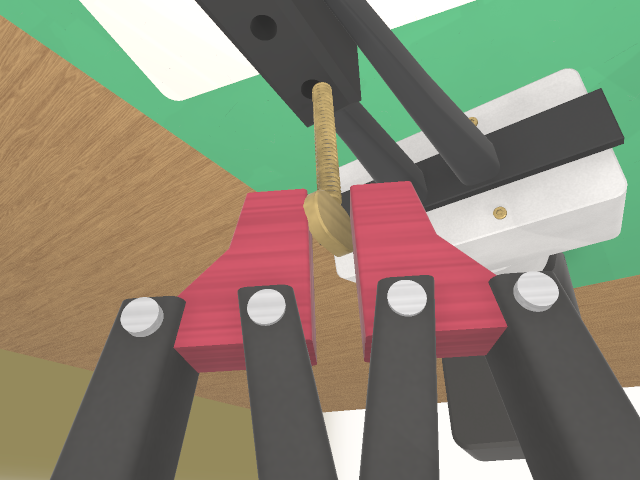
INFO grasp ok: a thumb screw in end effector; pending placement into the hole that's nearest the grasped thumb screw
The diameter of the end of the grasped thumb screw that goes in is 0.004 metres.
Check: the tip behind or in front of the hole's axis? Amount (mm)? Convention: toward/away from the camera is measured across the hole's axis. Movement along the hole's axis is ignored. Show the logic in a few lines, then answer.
Tip at (321, 90), hole at (312, 89)
Gap along the axis ≈ 0.2 mm
Pushed straight in, it lands at (321, 89)
Its miss has a component of 0.4 px toward the viewer
Scale that way ≈ 4.24 px/mm
Offset = 0.4 / 4.24 = 0.1 mm
So: In front, 0.1 mm

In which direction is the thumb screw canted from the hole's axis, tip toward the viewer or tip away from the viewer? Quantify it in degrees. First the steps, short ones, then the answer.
Tip at (321, 90)
30 mm back along its center line: (330, 209)
If it were straight, that would be at (322, 211)
The difference has a component of 2.2 px toward the viewer
At about 3.81 px/mm, that's 2.2 / 3.81 = 0.6 mm
Its tail end leans asin(0.6 / 30) = 1° that way, so its tip points away from the viewer
So: Away, 1°

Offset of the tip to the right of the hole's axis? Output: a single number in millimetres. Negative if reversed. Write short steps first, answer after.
Tip at (321, 90), hole at (312, 89)
Gap along the axis ≈ 0.2 mm
Pushed straight in, it lands at (321, 89)
Its miss has a component of 9.4 px to the right
Scale that way ≈ 5.05 px/mm
Offset = 9.4 / 5.05 = 1.9 mm
So: 1.9
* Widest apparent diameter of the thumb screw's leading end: 20 px
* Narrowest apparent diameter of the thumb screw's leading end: 16 px
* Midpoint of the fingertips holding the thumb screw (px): (329, 207)
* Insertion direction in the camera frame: [0.00, -0.84, 0.55]
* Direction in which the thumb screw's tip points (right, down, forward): [-0.04, -0.83, 0.56]
